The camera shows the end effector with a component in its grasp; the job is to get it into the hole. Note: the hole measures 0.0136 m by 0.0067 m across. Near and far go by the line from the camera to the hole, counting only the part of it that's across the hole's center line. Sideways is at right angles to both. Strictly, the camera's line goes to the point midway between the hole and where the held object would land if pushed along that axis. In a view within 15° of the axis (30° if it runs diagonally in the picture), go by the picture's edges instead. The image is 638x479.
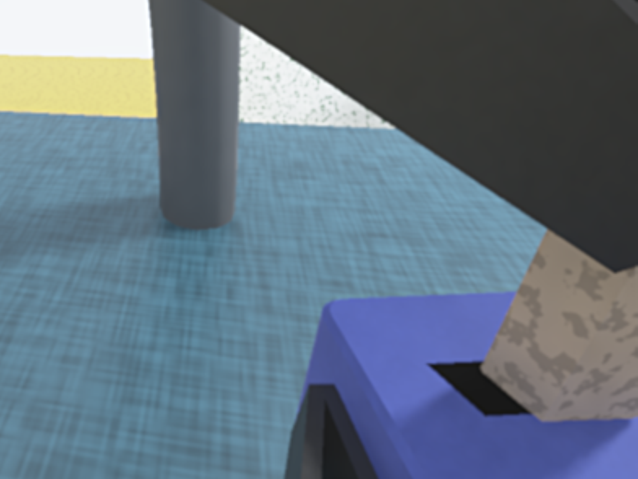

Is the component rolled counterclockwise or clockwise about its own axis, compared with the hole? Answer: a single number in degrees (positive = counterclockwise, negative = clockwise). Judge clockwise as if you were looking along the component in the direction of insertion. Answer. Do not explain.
-1

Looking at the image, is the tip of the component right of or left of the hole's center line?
right

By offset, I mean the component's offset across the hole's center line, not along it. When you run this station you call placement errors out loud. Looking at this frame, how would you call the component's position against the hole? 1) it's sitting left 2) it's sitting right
2

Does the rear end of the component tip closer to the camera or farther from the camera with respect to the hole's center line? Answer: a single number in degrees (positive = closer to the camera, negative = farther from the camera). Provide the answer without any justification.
0

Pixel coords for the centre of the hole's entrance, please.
(508, 385)

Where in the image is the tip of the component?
(562, 393)

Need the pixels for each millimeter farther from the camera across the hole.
6.2

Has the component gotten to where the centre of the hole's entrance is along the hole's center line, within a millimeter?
yes

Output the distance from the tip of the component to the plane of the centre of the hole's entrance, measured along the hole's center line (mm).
0.1 mm

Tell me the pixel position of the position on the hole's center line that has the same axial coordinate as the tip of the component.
(509, 384)

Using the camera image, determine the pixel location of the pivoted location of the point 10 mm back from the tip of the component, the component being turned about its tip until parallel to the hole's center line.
(608, 319)

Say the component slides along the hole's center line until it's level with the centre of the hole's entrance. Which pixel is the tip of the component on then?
(562, 394)
